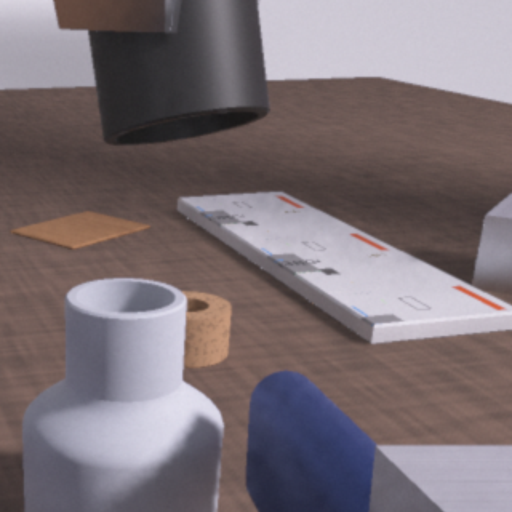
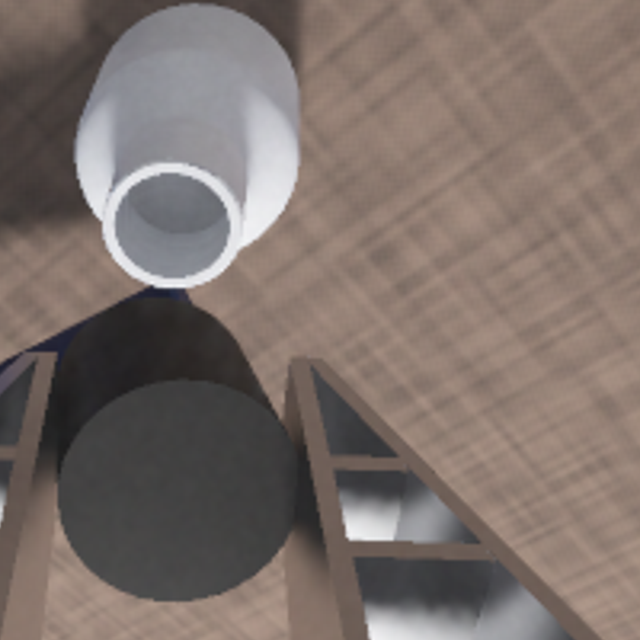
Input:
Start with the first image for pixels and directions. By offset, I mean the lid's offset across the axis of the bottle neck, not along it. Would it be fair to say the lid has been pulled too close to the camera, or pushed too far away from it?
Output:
pulled
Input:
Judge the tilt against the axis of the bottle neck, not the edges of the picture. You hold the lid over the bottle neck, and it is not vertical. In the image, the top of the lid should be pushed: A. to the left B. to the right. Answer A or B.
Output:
B
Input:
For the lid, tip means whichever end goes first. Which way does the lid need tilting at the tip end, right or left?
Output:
Left
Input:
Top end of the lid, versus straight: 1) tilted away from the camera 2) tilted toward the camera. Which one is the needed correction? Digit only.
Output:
2
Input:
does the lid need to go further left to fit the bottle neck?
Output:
yes
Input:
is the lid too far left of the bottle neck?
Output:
no
